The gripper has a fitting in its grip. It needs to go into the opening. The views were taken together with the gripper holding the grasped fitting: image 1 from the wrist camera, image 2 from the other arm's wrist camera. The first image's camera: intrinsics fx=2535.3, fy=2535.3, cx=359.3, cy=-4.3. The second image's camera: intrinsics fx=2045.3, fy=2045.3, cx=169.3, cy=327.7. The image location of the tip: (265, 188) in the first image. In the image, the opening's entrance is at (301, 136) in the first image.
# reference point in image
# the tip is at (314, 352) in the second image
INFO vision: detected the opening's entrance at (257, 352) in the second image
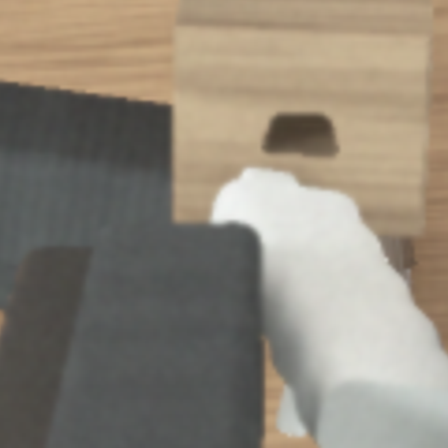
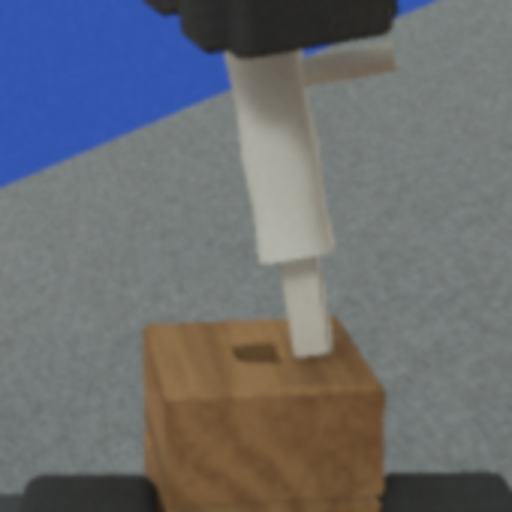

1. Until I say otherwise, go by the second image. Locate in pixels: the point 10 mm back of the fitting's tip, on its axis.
(290, 211)
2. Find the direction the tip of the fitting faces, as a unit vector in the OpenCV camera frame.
[0.17, 0.98, 0.09]
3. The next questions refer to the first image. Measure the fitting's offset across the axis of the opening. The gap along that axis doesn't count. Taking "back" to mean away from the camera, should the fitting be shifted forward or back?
forward
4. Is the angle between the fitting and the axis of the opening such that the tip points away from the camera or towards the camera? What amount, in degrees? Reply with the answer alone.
8° away
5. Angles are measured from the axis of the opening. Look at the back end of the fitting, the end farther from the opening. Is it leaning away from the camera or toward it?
Toward it
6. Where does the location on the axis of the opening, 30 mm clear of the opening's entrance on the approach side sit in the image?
(286, 366)
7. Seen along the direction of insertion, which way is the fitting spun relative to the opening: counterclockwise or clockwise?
It's spun clockwise.
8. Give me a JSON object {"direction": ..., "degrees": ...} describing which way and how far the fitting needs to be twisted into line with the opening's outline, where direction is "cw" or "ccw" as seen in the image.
{"direction": "ccw", "degrees": 12}
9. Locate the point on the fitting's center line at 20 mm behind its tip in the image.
(325, 295)
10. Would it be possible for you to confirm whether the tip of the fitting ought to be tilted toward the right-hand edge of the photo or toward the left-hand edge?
It ought to be tilted toward the right-hand edge.
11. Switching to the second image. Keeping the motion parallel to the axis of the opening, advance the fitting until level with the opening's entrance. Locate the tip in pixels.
(314, 359)
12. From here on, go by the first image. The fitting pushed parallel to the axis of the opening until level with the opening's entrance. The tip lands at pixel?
(265, 184)
